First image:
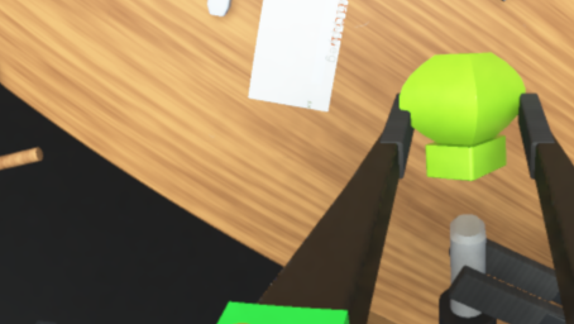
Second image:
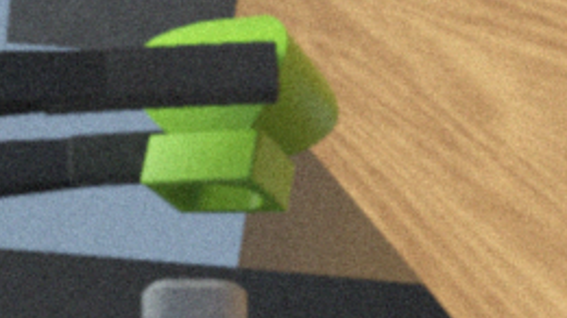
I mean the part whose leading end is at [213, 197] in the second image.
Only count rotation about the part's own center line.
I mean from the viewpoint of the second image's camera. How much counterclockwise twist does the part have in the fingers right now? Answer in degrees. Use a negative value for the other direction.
+28
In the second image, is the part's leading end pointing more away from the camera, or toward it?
toward
